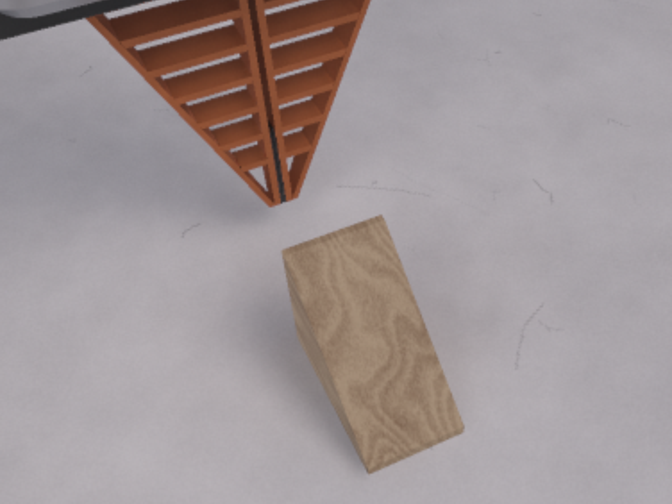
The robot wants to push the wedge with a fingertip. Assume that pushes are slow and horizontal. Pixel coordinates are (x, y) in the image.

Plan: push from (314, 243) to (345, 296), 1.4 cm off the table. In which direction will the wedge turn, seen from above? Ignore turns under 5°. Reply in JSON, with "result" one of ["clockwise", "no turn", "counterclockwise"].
{"result": "no turn"}
